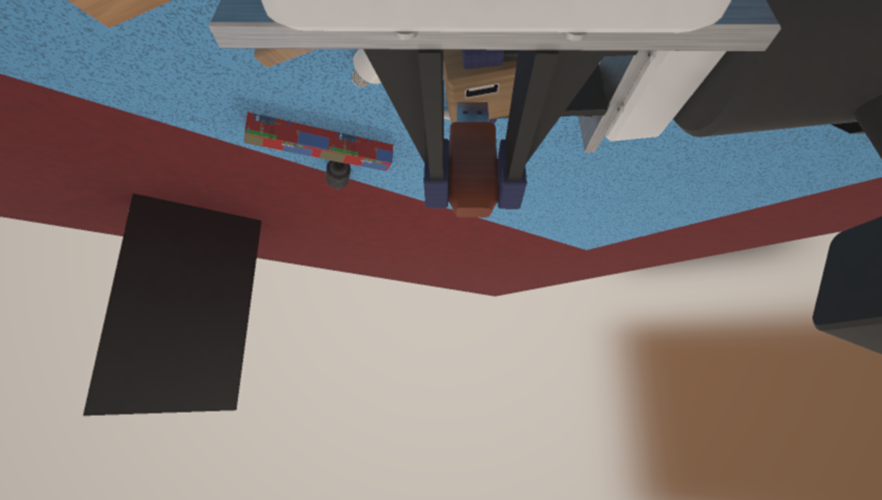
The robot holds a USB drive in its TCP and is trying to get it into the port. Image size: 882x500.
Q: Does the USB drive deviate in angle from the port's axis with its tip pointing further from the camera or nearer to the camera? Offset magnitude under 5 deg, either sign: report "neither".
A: further
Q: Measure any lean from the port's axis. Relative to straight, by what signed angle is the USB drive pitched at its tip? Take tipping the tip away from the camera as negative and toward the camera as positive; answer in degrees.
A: -14°
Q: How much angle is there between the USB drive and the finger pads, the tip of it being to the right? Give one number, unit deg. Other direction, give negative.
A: 0
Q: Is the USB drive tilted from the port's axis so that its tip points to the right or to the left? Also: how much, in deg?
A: right, 8 deg
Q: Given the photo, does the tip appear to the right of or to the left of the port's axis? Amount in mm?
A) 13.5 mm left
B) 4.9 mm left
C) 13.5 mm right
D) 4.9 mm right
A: B
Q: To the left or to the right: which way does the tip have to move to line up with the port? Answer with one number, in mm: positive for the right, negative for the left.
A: 4.9
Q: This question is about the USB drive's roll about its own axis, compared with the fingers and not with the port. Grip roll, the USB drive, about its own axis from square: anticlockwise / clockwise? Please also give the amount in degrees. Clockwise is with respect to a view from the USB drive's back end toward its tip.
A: 0 deg
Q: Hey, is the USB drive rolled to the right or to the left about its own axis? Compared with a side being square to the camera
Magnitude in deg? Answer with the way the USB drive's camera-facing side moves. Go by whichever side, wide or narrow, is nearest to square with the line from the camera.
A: right, 3 deg
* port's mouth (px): (482,90)
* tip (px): (472,106)
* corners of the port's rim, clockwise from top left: (466,89), (498,83), (497,91), (466,97)
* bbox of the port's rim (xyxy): [466, 83, 498, 97]
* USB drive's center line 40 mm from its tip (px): (473,190)
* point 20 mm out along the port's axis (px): (492,135)
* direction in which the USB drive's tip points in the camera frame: [0.03, -0.88, 0.48]
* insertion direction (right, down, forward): [-0.16, -0.95, 0.28]
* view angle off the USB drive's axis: 43 deg
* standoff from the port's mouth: 5.9 mm
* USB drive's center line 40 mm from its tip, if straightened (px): (492,201)
